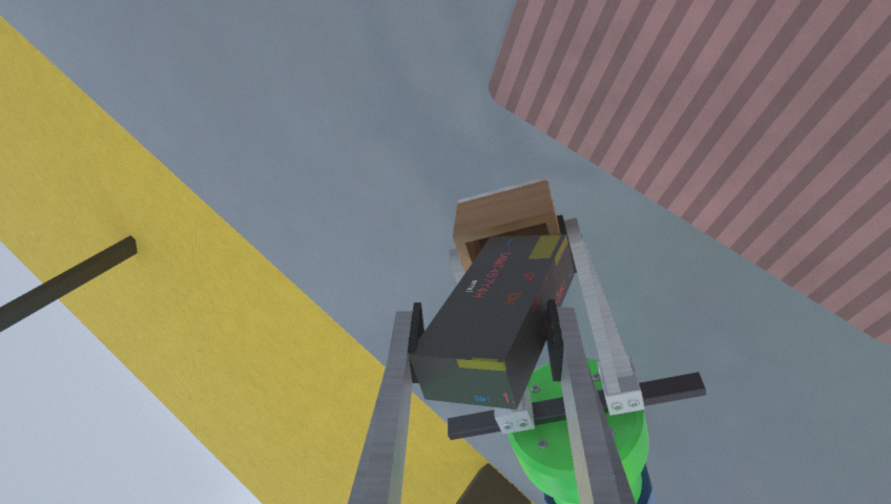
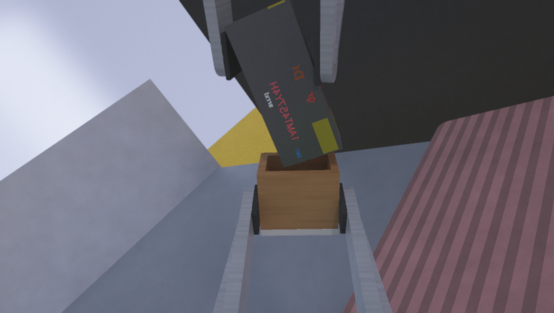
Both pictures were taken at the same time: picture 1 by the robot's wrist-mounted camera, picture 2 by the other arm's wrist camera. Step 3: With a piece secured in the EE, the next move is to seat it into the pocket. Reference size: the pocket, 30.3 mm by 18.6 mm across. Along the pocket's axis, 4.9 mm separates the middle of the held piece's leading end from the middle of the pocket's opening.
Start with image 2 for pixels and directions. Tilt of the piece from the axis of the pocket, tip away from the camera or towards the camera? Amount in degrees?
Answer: towards, 1.5 degrees

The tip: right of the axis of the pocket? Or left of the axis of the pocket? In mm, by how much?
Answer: right, 8 mm

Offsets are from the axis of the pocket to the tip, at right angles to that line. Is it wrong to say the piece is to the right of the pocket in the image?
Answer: No

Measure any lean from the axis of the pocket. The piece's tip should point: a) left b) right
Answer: a

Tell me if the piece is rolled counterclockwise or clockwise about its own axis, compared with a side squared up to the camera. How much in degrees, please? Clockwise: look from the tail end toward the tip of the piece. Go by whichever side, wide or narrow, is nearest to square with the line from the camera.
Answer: clockwise, 8.2 degrees

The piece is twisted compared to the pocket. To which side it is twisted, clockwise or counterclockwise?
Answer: Clockwise

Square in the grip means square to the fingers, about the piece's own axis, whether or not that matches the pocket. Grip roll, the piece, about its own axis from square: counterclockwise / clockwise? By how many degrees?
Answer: counterclockwise, 12.7 degrees
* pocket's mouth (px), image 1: (511, 254)
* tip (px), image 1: (532, 255)
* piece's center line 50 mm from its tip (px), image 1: (483, 342)
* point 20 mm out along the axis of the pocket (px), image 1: (512, 282)
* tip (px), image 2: (313, 152)
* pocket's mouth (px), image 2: (297, 162)
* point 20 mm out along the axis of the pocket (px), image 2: (296, 122)
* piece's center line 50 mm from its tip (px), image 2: (273, 51)
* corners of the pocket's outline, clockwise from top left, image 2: (267, 155), (327, 153), (331, 169), (265, 171)
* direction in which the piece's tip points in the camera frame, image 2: [0.37, 0.87, 0.33]
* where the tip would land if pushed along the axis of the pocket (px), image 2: (313, 161)
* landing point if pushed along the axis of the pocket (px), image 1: (531, 248)
